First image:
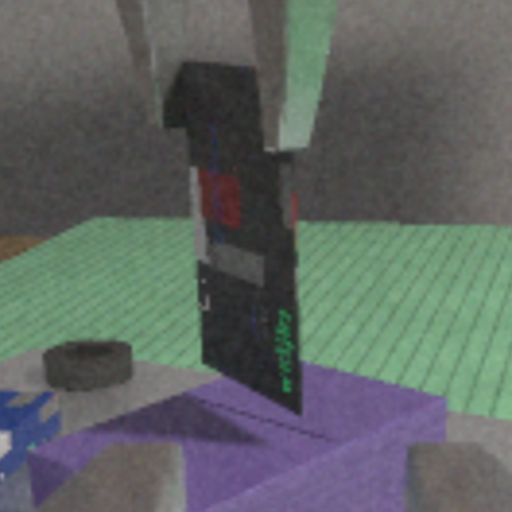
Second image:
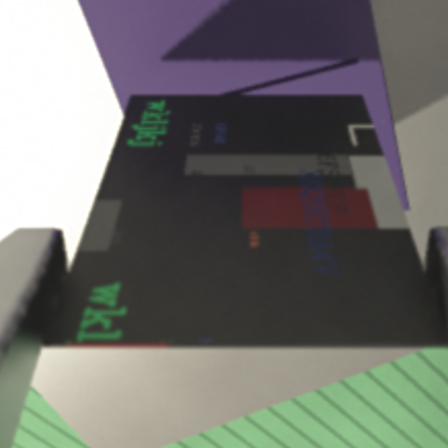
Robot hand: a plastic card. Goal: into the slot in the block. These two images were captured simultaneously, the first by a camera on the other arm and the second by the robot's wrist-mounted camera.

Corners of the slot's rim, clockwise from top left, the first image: (190, 398), (194, 397), (329, 438), (326, 439)
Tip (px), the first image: (249, 388)
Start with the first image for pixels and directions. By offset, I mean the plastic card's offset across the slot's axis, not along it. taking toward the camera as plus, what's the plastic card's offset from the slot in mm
+1.6 mm
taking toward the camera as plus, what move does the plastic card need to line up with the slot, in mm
-1.6 mm
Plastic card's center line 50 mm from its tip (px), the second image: (246, 206)
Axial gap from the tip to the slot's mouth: 9.2 mm
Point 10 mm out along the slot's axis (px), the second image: (249, 105)
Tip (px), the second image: (246, 95)
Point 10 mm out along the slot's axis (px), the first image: (255, 383)
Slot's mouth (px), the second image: (249, 89)
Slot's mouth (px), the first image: (256, 417)
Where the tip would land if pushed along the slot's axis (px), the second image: (246, 80)
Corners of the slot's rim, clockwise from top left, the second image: (146, 113), (354, 58), (355, 64), (148, 118)
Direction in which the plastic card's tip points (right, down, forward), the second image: [0.00, -0.52, 0.85]
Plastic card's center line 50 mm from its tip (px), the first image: (240, 208)
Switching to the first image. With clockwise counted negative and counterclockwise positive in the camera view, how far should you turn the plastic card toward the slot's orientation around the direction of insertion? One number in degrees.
+16°
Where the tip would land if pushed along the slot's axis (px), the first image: (251, 419)
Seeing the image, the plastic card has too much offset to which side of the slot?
The left
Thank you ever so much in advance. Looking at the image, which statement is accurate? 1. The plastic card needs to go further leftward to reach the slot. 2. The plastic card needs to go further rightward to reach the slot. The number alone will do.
2
